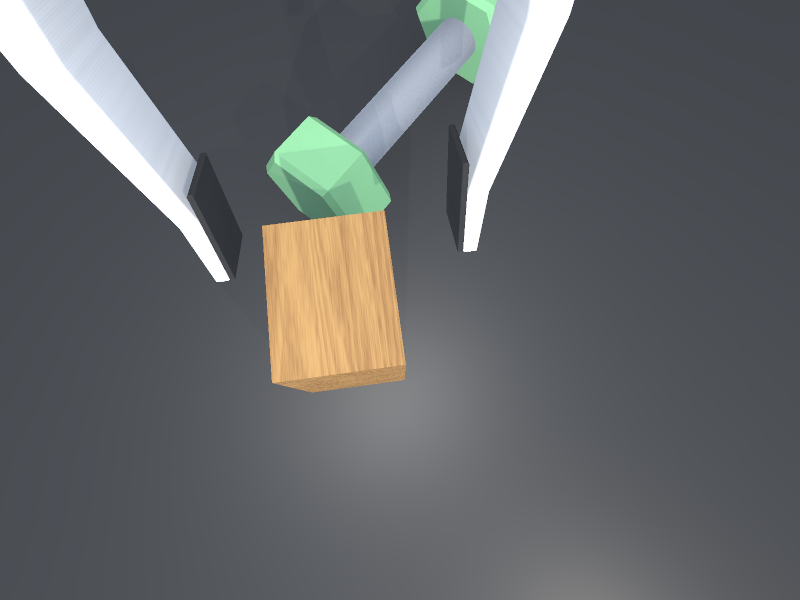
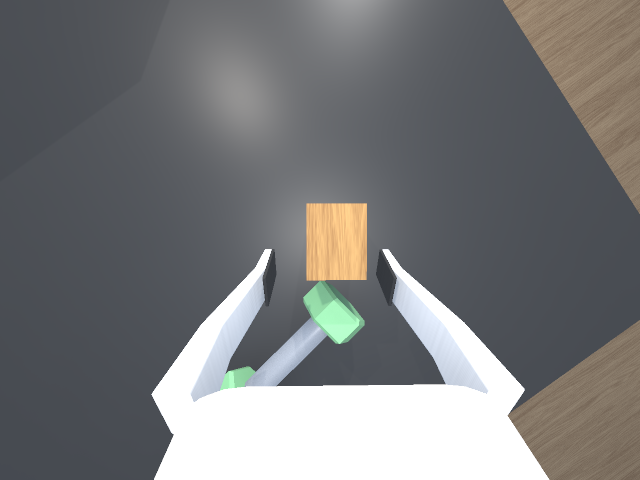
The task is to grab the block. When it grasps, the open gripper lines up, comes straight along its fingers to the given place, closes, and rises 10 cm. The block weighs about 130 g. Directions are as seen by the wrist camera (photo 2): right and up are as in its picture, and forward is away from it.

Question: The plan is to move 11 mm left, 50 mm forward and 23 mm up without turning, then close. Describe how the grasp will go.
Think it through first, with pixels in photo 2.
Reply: Open fingertips: (273, 233) and (353, 233)
Their height above the table: 33 mm
Way in: a finger hits the block at (366, 273).
Answer: A finger hits the block on the way in.

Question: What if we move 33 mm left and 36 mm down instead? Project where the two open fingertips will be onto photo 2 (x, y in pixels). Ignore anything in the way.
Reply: (232, 309) and (334, 309)

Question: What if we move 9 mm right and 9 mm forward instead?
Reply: (288, 260) and (385, 261)
